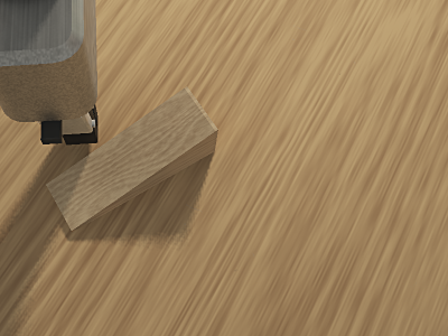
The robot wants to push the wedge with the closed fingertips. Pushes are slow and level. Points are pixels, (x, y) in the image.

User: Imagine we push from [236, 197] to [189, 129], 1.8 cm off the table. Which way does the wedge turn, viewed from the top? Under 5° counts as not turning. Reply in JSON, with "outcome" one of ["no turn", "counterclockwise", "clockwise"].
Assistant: {"outcome": "counterclockwise"}
